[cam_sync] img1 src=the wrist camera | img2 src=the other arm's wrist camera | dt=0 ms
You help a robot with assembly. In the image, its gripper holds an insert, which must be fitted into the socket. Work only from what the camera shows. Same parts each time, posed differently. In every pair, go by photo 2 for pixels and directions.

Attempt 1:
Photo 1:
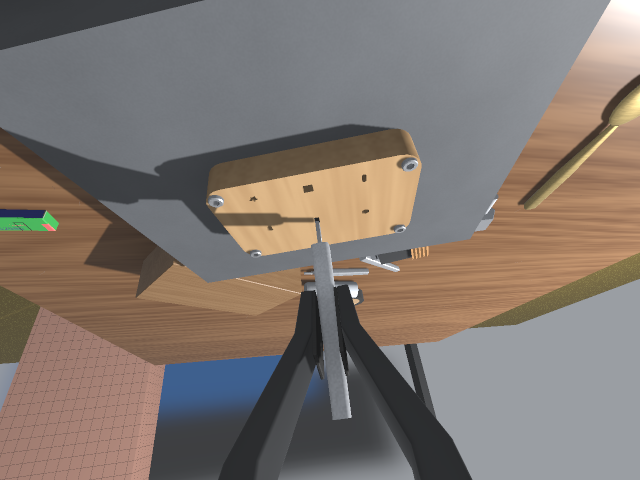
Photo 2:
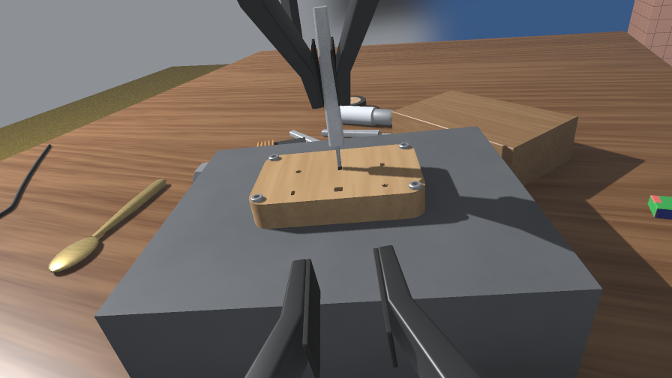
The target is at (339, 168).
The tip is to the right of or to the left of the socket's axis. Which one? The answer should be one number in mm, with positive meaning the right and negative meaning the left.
0.0
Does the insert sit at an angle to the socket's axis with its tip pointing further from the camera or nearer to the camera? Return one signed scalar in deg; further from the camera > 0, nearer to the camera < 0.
0
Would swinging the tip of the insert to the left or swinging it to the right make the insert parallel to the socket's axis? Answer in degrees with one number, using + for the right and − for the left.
0
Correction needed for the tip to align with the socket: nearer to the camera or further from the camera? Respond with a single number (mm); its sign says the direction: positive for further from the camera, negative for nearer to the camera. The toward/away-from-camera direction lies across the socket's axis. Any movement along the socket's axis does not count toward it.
0.0
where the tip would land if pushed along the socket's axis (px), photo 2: (339, 168)
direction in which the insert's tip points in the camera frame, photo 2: [0.12, 0.87, 0.49]
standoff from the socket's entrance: 1.9 mm

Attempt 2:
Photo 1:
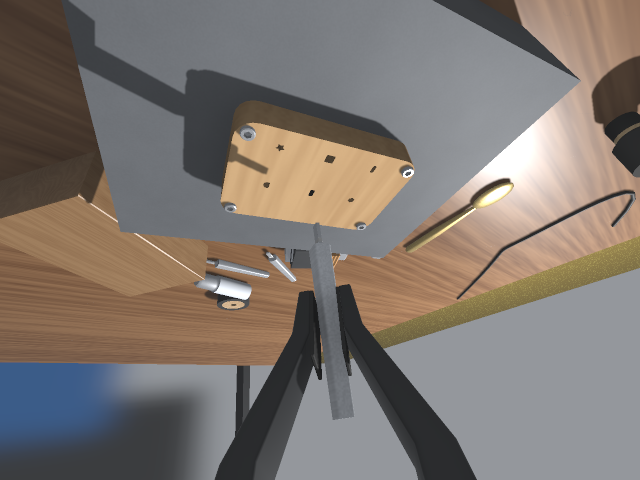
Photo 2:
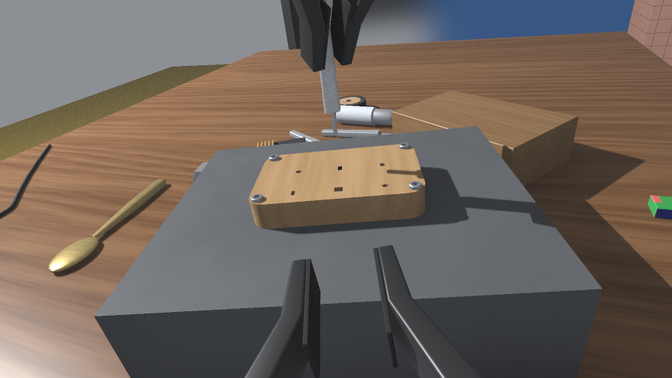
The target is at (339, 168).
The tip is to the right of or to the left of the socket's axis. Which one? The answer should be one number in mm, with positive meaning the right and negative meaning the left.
-0.1
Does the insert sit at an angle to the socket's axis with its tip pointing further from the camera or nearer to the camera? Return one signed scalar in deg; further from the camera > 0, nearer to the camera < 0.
0
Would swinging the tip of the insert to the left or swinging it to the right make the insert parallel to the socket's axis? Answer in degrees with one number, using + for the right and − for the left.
0
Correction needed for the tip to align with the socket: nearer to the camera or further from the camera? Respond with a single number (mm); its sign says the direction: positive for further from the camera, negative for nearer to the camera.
0.1
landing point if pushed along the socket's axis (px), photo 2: (339, 168)
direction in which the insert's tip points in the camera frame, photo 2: [0.12, 0.86, 0.49]
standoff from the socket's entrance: 21.1 mm

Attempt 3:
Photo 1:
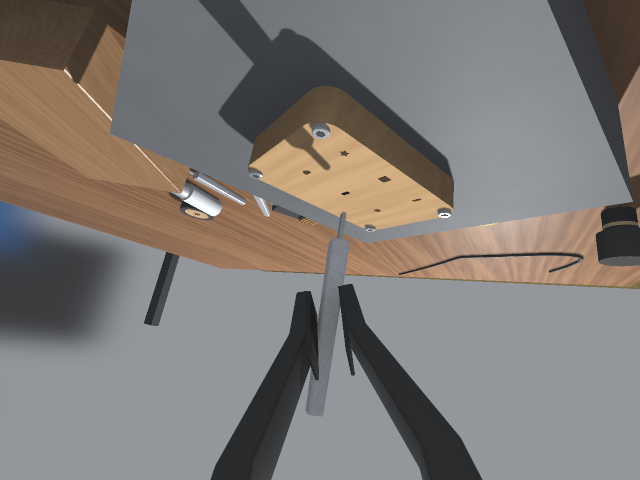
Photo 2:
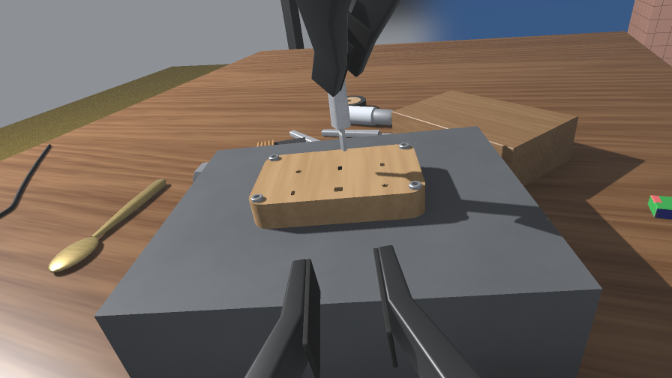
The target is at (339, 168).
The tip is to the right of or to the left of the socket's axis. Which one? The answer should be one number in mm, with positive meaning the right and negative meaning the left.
3.4
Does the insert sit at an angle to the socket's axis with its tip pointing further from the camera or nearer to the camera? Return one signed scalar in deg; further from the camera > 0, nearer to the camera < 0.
0
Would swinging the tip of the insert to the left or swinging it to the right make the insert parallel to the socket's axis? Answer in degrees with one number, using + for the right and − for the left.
0
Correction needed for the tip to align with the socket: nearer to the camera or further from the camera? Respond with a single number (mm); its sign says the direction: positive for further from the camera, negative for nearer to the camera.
5.5
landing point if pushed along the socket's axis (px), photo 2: (346, 171)
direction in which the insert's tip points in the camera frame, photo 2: [0.12, 0.87, 0.49]
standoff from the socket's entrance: 13.5 mm

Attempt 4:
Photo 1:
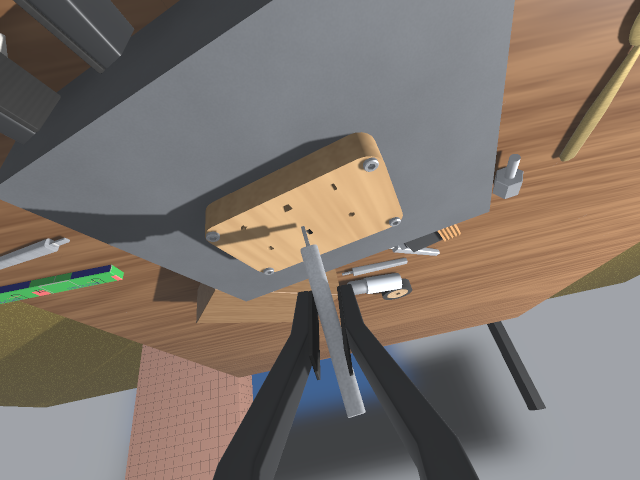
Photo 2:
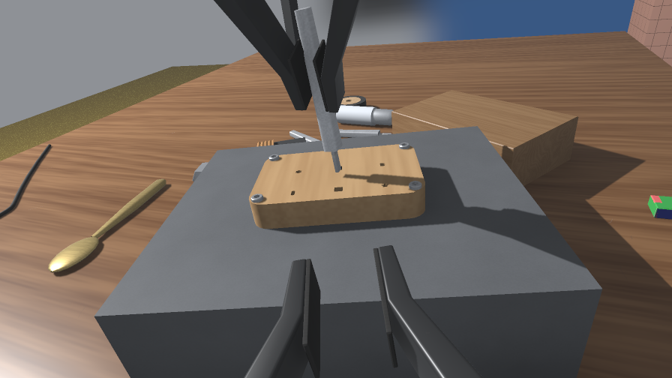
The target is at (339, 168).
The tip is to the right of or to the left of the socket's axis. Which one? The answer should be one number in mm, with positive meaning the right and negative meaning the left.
-1.1
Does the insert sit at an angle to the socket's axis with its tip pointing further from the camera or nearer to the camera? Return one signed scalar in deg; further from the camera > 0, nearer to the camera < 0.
-1
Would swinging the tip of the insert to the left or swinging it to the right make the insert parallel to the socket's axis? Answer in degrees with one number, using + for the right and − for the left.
-5
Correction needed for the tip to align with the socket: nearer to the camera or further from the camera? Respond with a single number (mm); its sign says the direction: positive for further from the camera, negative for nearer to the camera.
9.0
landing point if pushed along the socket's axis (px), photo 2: (339, 175)
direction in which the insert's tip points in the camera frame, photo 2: [0.20, 0.86, 0.48]
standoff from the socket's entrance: 3.0 mm
